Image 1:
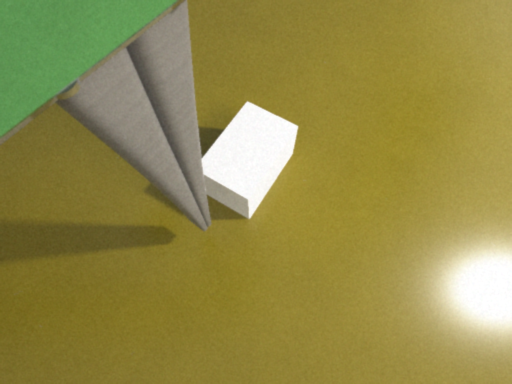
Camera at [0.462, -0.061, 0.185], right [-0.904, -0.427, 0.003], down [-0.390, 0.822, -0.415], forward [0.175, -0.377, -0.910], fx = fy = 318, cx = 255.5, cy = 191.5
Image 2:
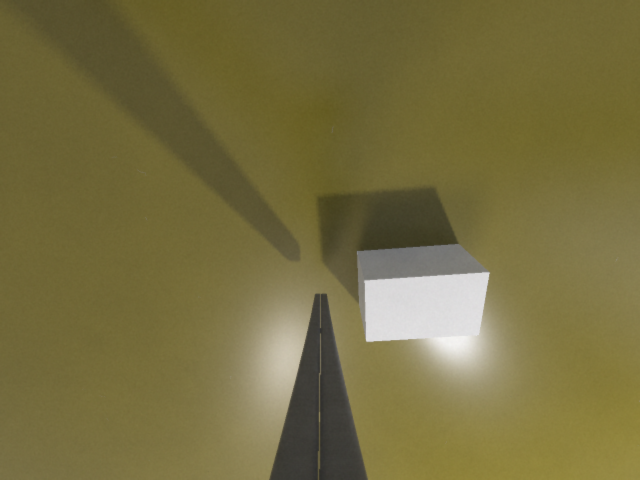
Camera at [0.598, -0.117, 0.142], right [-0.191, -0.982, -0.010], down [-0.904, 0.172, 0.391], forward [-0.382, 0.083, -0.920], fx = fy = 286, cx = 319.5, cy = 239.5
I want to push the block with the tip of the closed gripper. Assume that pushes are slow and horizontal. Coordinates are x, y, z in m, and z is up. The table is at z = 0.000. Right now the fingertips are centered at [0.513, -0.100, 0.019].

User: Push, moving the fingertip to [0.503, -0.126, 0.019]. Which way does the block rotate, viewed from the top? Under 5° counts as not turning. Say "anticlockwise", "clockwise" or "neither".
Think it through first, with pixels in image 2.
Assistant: The push goes from [320, 300] to [374, 309].
In image 2, it goes mostly right.
The center of mass is at [414, 290]. Projected to the push's height, it's at [416, 294].
The push's line passes below the center of mass.
Pushing right, below the center of mass, turns it counterclockwise.
Answer: anticlockwise
